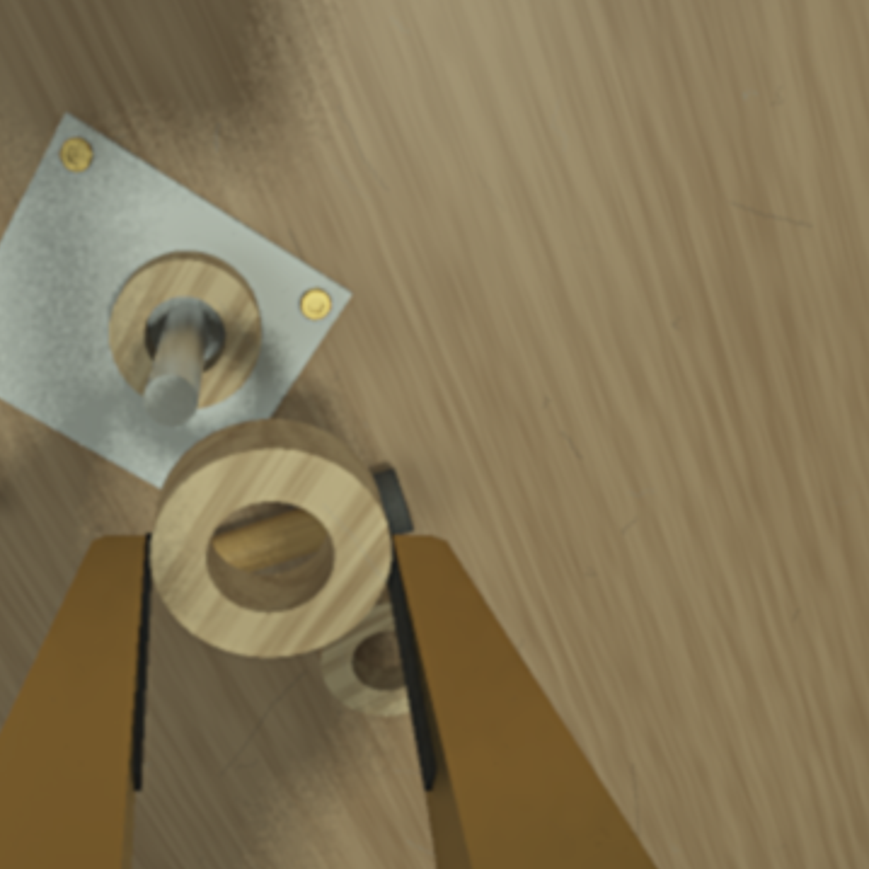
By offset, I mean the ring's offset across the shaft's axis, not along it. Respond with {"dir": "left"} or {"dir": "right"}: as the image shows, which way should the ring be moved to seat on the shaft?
{"dir": "left"}
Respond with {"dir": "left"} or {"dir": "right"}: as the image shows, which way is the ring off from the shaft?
{"dir": "right"}
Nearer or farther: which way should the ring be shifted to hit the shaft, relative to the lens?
Nearer
